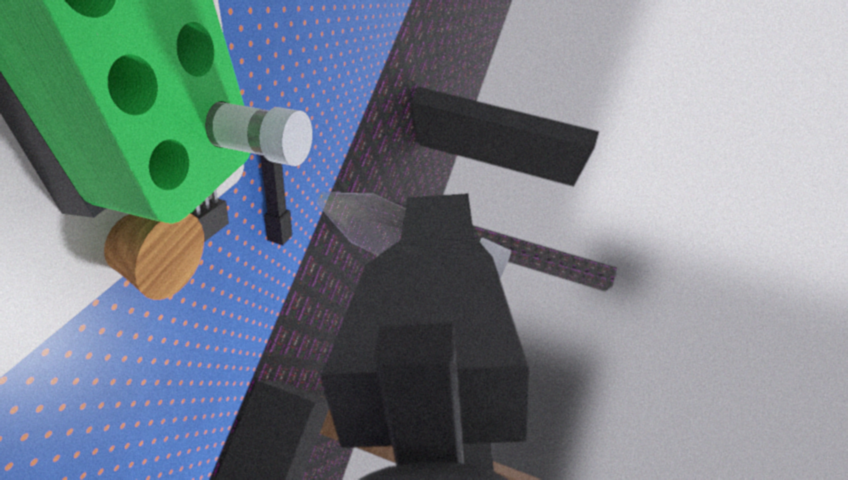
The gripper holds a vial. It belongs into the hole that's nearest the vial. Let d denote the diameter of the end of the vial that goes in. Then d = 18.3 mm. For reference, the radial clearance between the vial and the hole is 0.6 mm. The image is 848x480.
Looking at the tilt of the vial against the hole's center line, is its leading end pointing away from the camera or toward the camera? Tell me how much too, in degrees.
Toward, 8.5 degrees
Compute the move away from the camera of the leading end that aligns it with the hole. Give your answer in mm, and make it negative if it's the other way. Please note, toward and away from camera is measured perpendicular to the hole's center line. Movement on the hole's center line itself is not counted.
1
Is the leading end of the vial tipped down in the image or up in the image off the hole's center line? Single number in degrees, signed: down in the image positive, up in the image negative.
-12.6
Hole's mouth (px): (170, 165)
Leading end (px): (320, 198)
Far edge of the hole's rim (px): (188, 169)
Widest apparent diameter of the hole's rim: 52 px
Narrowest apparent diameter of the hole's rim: 40 px
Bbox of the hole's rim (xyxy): [148, 139, 189, 190]
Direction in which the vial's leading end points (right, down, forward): [-0.90, -0.42, 0.09]
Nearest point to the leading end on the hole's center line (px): (321, 197)
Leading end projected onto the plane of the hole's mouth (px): (168, 165)
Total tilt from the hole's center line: 15.2 degrees
